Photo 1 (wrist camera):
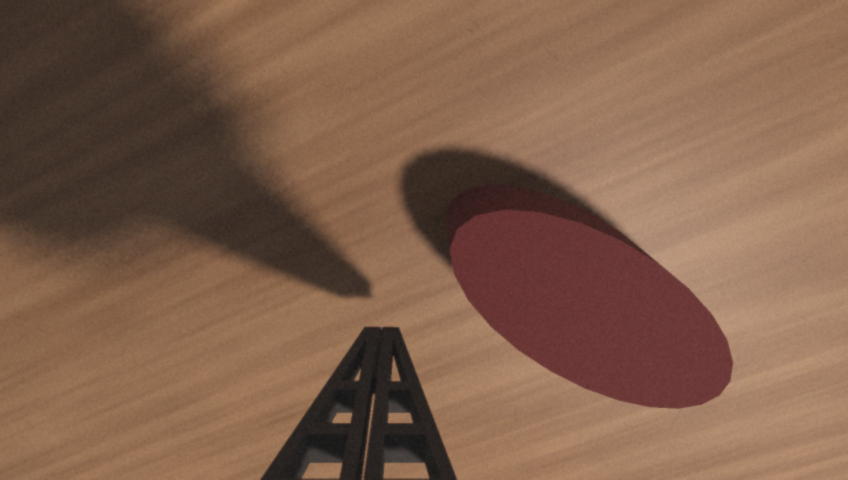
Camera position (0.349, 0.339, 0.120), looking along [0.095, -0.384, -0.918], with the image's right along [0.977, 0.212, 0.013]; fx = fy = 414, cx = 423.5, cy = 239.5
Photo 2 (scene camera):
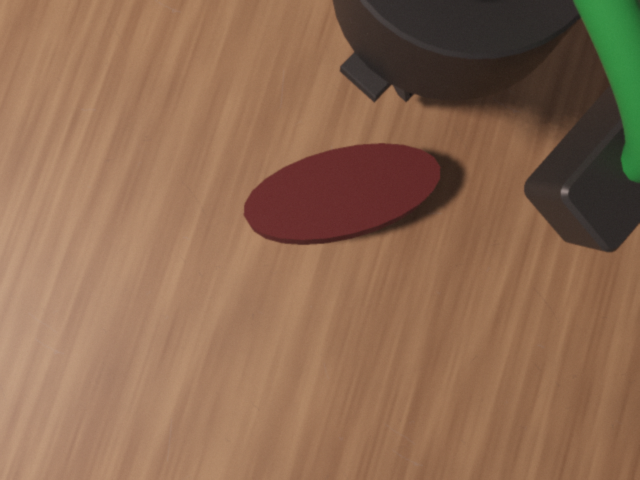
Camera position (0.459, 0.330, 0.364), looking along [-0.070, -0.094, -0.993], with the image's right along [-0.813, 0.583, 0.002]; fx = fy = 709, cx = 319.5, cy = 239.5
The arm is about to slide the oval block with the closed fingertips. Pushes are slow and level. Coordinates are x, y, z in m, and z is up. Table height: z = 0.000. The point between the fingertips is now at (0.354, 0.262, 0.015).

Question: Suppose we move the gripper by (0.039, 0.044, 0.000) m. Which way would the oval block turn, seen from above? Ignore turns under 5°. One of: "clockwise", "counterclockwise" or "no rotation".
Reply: clockwise

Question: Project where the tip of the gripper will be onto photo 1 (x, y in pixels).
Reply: (551, 227)

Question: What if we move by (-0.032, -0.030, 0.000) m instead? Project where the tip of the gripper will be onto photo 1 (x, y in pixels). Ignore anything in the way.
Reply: (268, 391)
